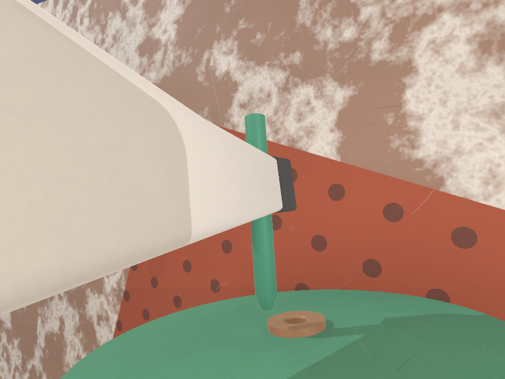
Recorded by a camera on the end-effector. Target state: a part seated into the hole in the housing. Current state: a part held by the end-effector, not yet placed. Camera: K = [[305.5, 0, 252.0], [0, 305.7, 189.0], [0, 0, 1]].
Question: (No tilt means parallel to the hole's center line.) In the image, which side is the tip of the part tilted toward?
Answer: Left

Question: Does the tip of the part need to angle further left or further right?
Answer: Further right

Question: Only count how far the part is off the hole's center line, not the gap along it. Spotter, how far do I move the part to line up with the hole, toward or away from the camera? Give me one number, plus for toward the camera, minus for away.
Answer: -8.1 mm
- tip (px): [267, 308]
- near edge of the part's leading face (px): [266, 310]
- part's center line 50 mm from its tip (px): [257, 151]
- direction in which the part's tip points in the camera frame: [0.06, 0.99, -0.13]
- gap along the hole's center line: 6.3 mm
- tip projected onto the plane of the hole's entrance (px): [269, 330]
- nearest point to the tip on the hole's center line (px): [293, 299]
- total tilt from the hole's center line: 2.4°
